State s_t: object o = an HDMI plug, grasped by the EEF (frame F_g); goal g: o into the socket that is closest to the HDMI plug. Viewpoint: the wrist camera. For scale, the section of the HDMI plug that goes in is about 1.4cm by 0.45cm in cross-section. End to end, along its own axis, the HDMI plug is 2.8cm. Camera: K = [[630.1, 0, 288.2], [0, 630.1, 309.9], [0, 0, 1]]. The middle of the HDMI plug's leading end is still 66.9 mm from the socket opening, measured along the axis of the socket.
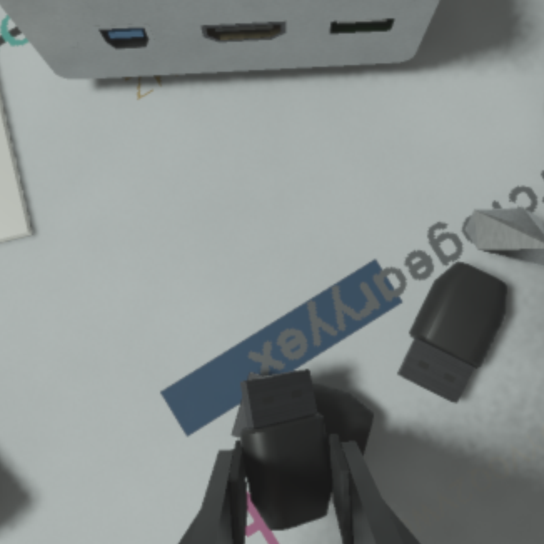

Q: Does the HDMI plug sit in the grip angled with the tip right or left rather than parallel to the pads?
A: left
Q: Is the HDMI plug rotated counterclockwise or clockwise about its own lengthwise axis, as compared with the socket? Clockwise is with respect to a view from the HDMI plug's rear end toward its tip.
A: clockwise
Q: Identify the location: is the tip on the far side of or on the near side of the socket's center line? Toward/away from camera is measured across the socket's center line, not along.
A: far side
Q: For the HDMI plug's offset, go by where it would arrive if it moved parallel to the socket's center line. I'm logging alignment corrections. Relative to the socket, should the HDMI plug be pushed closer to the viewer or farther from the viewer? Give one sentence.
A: It should be pushed closer to the viewer.
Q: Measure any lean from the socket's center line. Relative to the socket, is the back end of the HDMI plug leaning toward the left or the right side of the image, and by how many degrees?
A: Toward the right side, 6 degrees
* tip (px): (273, 375)
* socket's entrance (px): (244, 32)
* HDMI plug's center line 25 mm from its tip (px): (295, 504)
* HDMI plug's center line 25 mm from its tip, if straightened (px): (281, 506)
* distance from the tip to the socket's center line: 4.2 mm
